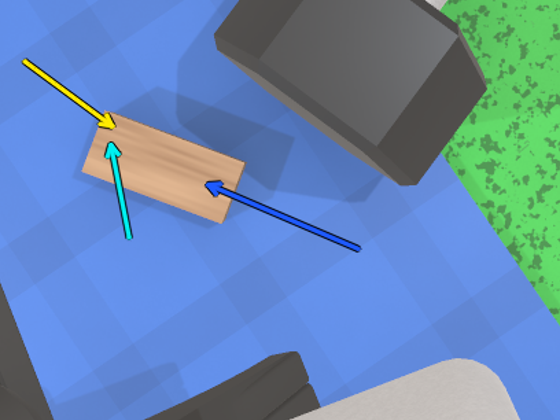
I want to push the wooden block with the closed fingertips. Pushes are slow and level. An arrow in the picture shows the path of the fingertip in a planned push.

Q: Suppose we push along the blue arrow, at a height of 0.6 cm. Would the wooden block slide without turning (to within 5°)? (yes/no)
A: yes
